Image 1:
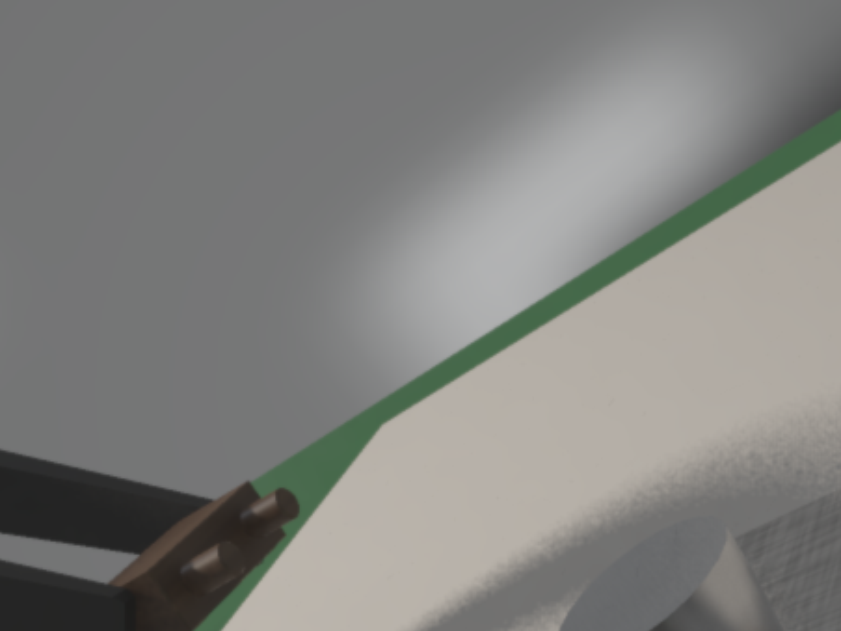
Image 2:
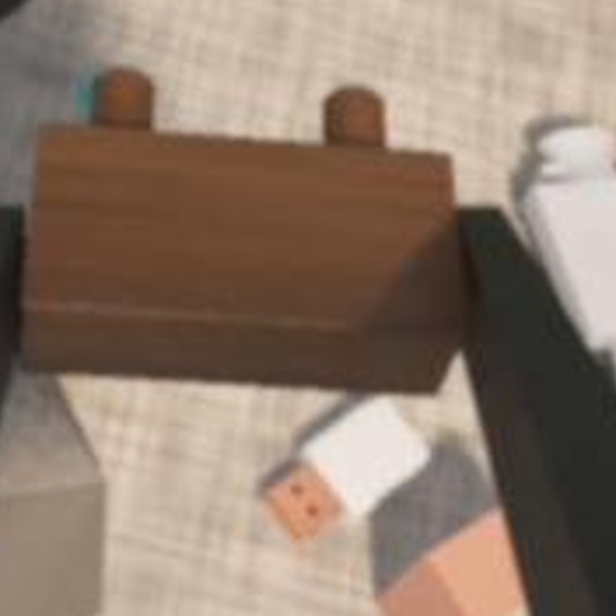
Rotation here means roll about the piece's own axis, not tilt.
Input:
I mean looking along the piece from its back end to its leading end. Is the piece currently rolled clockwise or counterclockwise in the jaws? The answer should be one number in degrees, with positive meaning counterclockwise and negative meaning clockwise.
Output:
-8

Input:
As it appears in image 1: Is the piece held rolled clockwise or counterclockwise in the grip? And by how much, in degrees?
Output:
counterclockwise, 8°
